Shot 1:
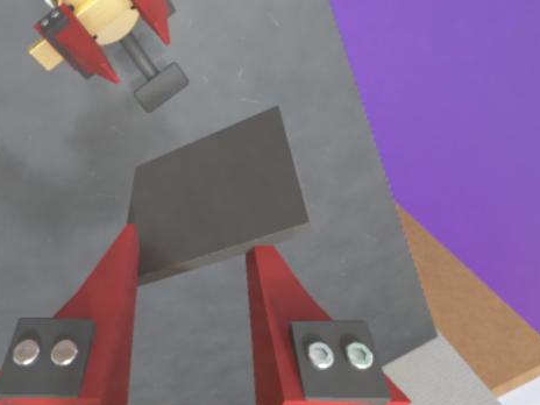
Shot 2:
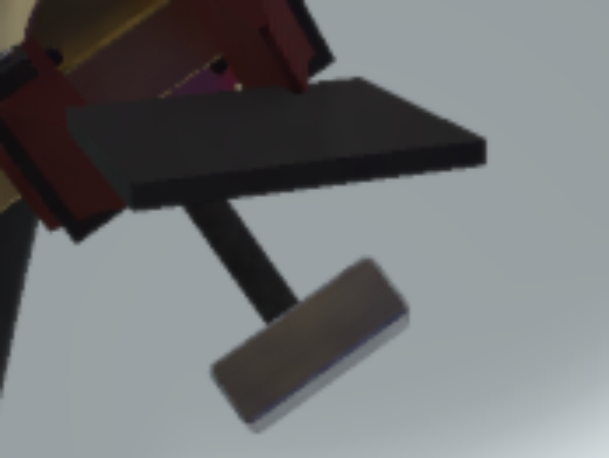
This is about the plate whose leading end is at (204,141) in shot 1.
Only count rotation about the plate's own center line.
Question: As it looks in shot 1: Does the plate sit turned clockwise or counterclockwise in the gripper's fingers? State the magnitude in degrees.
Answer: counterclockwise, 29°
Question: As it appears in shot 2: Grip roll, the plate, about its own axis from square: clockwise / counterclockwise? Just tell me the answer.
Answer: clockwise
